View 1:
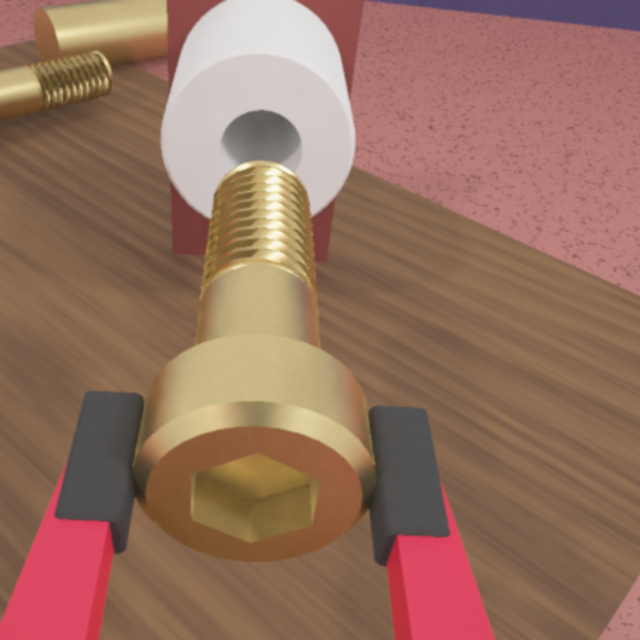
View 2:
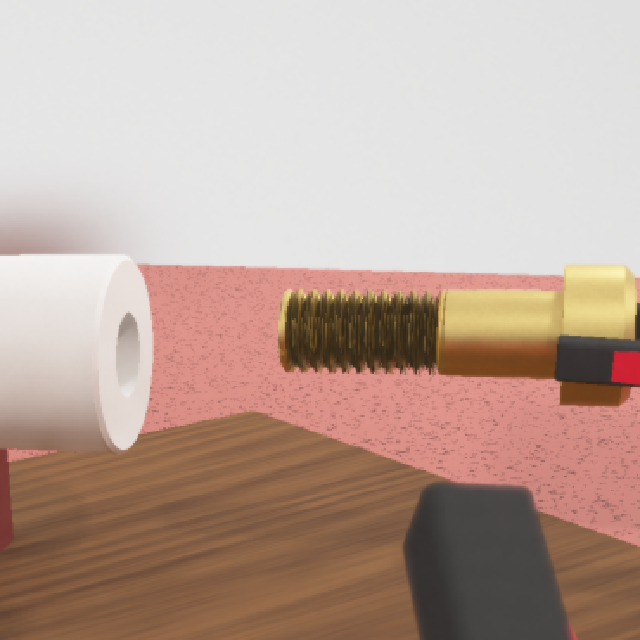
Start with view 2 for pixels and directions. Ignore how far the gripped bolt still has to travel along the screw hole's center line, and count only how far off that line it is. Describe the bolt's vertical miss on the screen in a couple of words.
Too far up
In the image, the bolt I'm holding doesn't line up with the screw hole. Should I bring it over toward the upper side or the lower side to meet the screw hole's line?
lower
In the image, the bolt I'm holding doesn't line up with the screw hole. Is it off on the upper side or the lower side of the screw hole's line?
upper
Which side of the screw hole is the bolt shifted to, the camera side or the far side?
The camera side, 1.5 mm.
